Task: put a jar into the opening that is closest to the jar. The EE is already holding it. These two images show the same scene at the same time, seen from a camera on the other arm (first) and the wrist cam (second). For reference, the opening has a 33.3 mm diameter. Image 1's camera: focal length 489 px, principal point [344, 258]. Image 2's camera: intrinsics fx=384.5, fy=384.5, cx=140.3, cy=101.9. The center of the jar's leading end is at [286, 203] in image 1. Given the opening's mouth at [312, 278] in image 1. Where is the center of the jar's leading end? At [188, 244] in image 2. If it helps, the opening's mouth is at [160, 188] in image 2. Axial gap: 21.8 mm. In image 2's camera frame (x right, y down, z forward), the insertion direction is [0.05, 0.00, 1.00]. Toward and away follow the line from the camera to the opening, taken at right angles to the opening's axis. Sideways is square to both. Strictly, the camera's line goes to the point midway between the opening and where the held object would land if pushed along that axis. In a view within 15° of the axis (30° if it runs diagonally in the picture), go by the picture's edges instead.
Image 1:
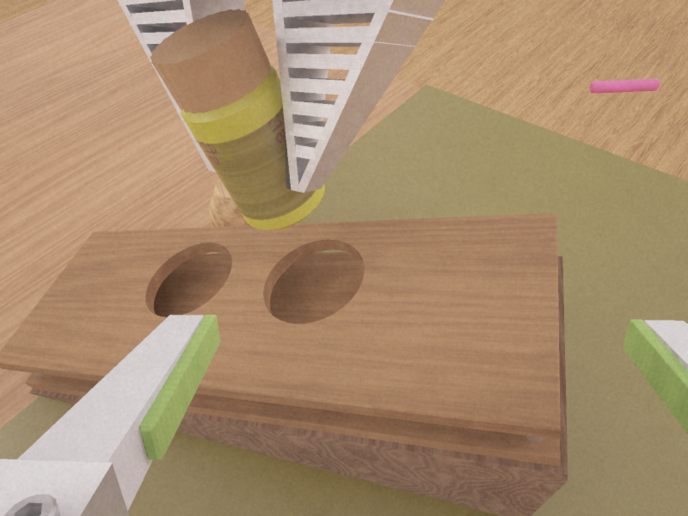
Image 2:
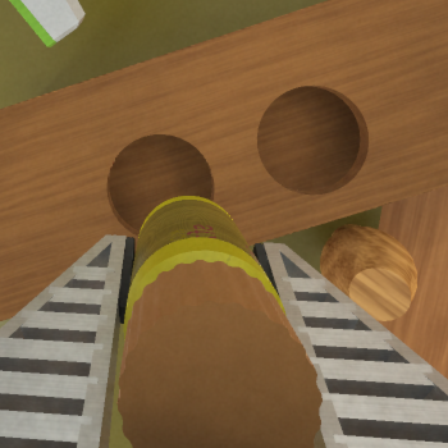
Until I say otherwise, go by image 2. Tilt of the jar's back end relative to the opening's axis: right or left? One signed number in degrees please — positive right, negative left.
-0.2
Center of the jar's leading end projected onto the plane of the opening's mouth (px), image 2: [183, 218]
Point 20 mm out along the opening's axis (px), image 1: [288, 234]
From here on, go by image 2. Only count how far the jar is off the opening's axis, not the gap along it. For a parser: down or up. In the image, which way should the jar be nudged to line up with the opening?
up
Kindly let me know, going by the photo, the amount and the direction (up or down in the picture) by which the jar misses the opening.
Down, 9.3 mm
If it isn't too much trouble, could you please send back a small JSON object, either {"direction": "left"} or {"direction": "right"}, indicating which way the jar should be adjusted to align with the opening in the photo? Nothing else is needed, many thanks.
{"direction": "left"}
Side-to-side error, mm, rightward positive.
7.2 mm
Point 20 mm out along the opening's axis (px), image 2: [160, 205]
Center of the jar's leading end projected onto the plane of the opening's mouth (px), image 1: [311, 252]
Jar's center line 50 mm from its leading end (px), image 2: [216, 394]
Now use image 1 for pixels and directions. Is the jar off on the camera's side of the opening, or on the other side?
the other side
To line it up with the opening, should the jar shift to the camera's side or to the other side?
the camera's side
